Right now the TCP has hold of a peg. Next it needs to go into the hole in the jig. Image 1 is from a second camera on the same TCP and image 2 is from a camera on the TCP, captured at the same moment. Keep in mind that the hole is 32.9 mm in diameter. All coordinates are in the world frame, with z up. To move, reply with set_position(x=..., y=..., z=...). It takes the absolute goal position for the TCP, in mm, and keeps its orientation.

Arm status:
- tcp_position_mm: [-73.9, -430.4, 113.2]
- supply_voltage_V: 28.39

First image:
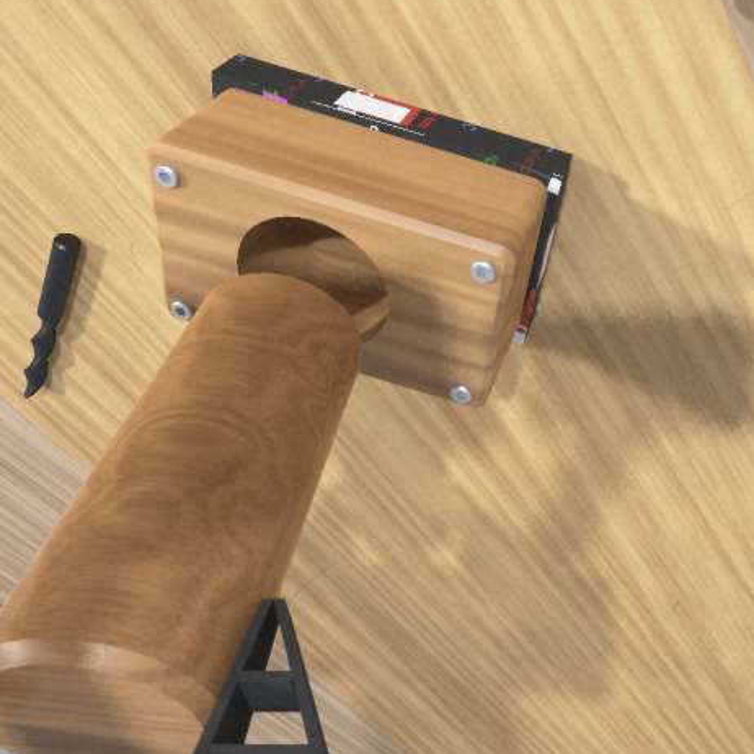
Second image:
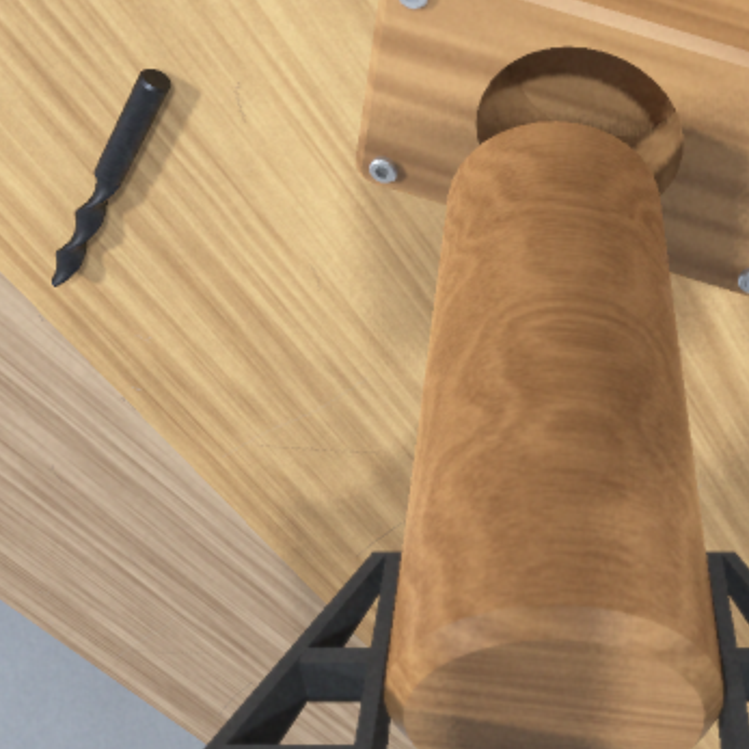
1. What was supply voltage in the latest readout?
28.39 V
